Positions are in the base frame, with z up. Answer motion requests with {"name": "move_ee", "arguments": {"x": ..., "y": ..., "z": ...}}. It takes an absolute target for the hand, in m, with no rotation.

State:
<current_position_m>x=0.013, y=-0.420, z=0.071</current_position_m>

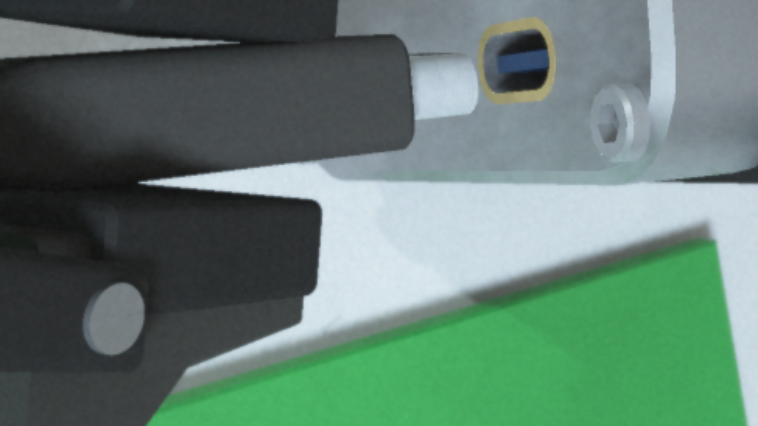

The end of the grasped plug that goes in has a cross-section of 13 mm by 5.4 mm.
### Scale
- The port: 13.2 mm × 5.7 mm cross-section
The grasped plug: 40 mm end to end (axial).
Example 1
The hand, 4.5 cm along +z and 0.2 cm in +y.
{"name": "move_ee", "arguments": {"x": 0.013, "y": -0.418, "z": 0.116}}
